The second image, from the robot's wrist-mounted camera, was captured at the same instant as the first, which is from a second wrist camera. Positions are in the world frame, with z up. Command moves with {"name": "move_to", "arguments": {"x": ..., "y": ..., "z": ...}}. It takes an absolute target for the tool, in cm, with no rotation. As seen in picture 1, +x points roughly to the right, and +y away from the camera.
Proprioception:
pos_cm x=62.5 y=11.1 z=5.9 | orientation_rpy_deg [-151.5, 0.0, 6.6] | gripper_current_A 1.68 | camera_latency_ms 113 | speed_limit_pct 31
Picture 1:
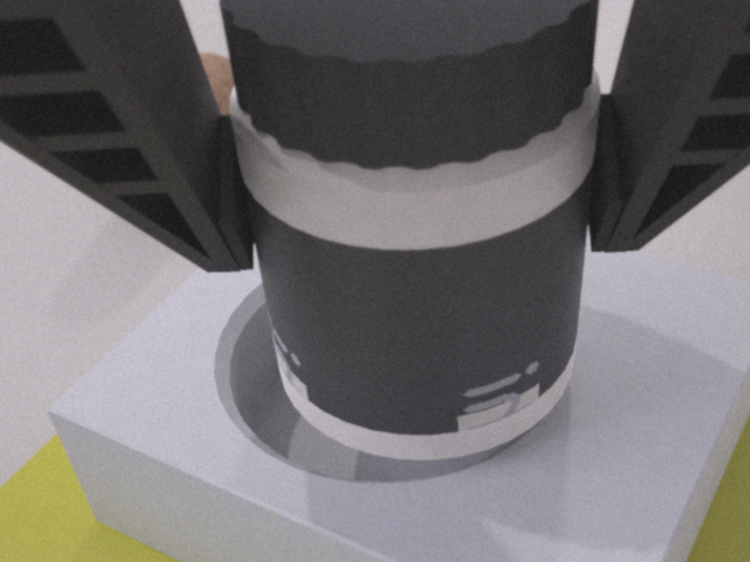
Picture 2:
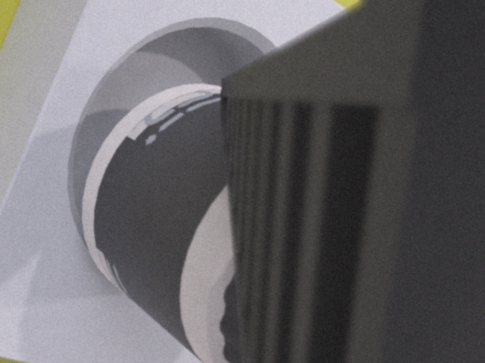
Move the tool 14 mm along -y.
{"name": "move_to", "arguments": {"x": 62.5, "y": 9.7, "z": 5.9}}

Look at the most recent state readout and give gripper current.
1.68 A

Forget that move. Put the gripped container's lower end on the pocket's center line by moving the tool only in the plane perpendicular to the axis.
{"name": "move_to", "arguments": {"x": 61.9, "y": 11.5, "z": 5.9}}
